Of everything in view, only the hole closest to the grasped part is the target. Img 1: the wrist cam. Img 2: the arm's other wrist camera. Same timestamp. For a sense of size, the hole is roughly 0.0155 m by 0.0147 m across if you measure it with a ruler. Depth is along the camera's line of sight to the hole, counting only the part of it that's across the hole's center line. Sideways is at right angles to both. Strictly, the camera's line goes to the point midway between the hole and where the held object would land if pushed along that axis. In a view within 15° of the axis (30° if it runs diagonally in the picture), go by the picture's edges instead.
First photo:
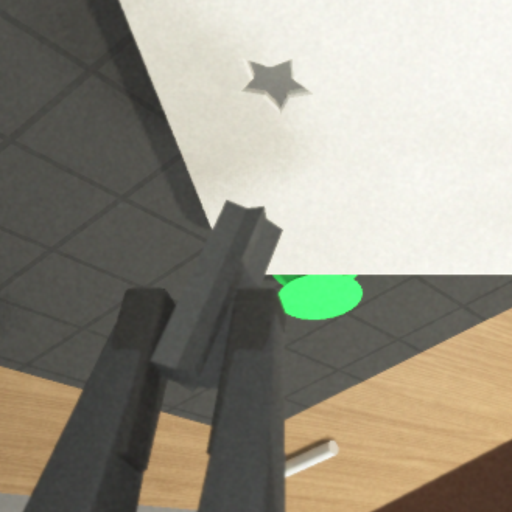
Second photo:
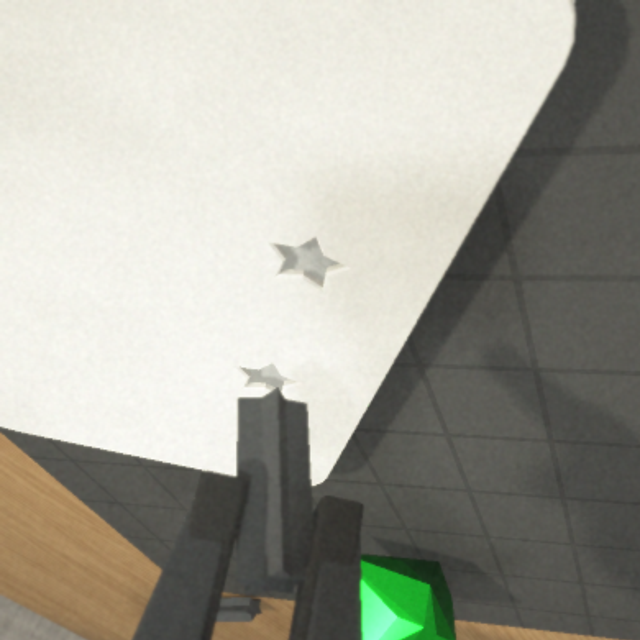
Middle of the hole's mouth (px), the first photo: [273, 84]
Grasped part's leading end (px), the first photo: [251, 218]
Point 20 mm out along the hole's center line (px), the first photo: [259, 148]
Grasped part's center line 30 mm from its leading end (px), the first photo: [190, 358]
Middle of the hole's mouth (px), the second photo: [307, 264]
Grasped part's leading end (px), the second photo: [271, 406]
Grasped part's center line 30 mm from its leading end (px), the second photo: [274, 562]
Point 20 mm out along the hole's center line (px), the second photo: [289, 339]
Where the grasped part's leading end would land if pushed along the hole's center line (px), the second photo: [306, 257]
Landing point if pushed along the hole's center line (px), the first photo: [277, 91]

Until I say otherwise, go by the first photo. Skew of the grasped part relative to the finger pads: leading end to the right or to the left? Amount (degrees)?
Right, 12°

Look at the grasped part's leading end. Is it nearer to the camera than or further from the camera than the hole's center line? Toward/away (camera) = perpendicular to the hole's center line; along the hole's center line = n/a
Further

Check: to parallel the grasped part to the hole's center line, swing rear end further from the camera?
No

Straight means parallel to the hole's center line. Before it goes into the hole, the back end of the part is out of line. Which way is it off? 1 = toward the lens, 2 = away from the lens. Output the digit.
2

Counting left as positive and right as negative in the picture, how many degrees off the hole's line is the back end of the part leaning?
10°

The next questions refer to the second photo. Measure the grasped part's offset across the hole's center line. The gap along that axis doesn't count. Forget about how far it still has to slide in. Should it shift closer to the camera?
No

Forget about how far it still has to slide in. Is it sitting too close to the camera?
Yes
